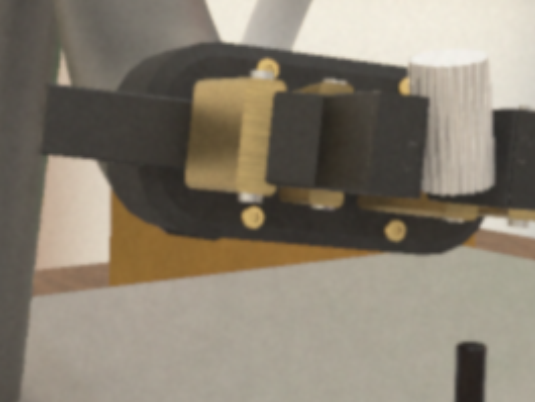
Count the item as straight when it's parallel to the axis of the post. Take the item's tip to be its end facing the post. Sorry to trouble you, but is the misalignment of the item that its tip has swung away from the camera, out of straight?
Yes

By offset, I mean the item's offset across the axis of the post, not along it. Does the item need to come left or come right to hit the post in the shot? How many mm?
Right, 4.3 mm

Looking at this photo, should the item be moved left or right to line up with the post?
It should be moved right.

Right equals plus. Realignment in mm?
4.3 mm

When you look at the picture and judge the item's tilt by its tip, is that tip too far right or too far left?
The tip is too far right.

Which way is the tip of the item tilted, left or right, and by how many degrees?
Right, 4.3 degrees

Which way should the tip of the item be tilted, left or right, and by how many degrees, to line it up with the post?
Left, 4.3 degrees
